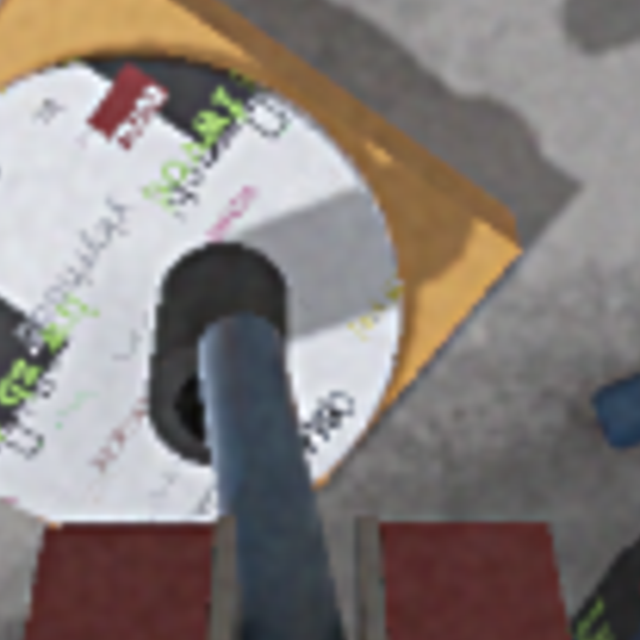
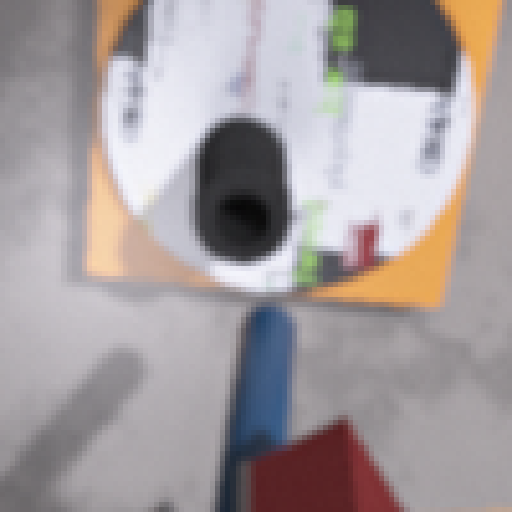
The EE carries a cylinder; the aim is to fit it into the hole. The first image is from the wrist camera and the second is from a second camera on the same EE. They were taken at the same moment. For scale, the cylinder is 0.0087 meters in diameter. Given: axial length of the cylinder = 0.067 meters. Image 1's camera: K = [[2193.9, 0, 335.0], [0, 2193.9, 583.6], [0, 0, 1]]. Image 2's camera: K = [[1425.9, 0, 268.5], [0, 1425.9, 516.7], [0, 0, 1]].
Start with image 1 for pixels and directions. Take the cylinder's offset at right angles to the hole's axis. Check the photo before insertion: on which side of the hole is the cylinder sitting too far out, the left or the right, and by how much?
The right, 2.1 mm

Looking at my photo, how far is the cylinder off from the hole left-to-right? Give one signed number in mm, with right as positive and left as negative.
+2.1 mm

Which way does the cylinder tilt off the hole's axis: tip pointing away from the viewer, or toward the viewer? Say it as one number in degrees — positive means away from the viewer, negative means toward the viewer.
1

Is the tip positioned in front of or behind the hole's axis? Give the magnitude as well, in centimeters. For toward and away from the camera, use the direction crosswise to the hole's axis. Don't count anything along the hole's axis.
In front, 1.27 cm

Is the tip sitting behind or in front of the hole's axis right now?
In front

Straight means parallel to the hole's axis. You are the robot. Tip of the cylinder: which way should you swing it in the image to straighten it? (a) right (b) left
a

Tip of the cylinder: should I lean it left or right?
Right.
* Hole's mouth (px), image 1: (217, 406)
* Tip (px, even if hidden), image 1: (240, 350)
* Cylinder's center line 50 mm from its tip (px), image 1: (287, 623)
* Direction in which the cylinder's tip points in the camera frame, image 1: [-0.11, -0.53, 0.84]
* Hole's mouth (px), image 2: (242, 219)
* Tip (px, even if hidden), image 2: (268, 327)
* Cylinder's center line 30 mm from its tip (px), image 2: (255, 437)
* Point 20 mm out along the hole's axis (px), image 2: (244, 273)
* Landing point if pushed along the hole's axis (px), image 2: (266, 293)
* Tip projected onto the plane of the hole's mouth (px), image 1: (243, 298)

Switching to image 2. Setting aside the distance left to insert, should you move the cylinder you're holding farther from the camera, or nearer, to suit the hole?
Nearer
